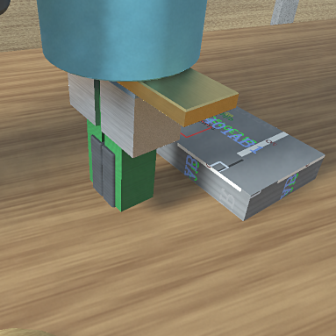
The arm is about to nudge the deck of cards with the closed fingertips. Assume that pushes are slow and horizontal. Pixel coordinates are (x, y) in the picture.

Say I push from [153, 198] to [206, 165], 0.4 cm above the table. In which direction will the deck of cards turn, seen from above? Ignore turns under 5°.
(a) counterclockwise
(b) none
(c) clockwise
b
